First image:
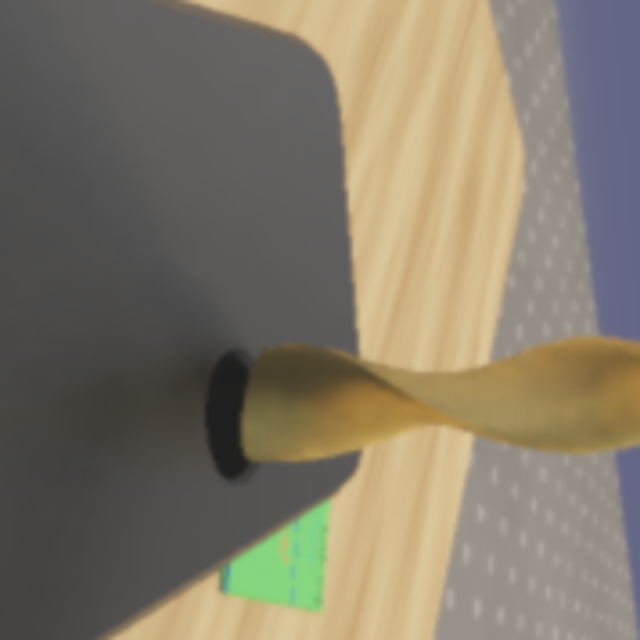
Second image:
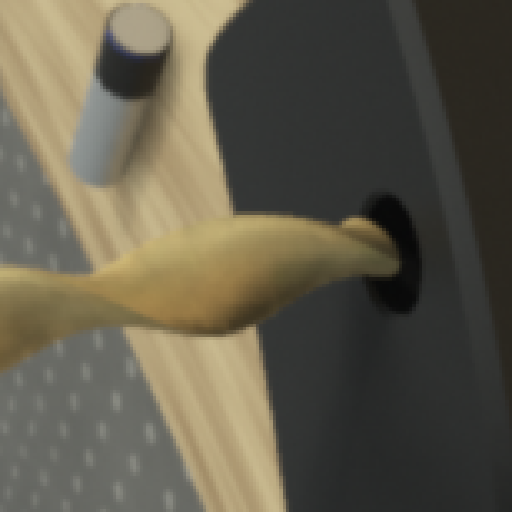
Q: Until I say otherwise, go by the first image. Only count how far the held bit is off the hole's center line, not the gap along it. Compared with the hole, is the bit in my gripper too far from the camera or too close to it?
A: It's too far from the camera.

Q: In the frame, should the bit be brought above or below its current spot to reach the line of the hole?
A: Below

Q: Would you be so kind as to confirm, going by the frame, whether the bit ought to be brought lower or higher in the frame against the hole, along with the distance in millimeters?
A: Lower, 1.1 mm

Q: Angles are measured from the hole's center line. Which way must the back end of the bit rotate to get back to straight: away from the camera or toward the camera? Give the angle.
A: Away from the camera, 2°

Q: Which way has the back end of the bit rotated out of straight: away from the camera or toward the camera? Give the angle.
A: Toward the camera, 2°
